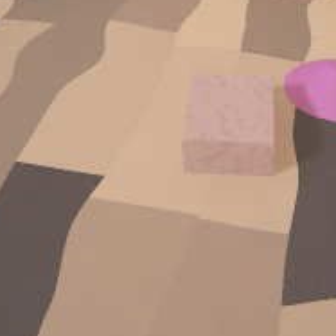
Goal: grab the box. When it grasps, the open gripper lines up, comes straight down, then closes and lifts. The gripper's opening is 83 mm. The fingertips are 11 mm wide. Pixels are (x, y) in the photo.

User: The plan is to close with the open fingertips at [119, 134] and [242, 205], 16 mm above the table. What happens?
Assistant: The fingers miss it, and close on air.
